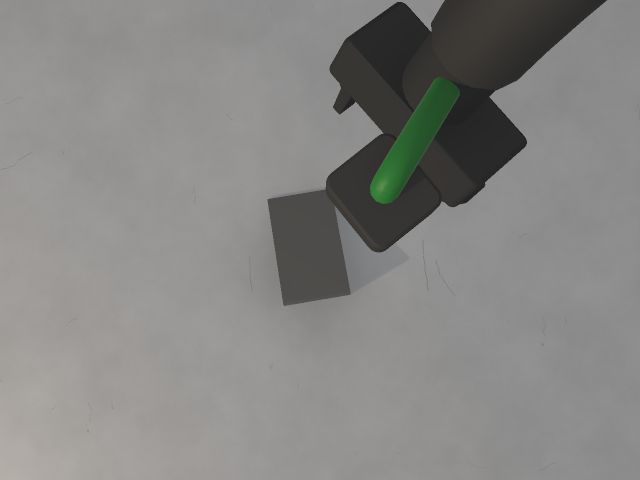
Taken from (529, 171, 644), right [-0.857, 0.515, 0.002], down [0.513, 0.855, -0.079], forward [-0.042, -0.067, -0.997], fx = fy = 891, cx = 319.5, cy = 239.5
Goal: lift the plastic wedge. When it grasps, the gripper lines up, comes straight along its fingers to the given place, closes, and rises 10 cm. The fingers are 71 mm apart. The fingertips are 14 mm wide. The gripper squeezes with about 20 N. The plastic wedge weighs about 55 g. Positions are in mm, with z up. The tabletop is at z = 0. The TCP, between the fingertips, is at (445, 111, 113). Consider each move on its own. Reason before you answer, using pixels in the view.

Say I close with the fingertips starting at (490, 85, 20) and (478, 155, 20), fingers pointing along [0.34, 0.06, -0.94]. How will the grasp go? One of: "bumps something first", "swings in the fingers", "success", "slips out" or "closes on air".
Open fingertips: (302, 177) and (368, 253)
Their height above the table: 20 mm
Way in: clear.
Between the pads: nothing. They close 7 mm short of it.
Answer: closes on air

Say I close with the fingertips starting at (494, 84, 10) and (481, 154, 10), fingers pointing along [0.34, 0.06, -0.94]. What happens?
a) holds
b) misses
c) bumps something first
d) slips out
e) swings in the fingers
Open fingertips: (298, 180) and (363, 255)
Their height above the table: 10 mm
Way in: clear.
The fingers overlap it by 4 mm from their tips.
They meet a corner or a slope.
That's too steep for friction to hold.
Answer: d
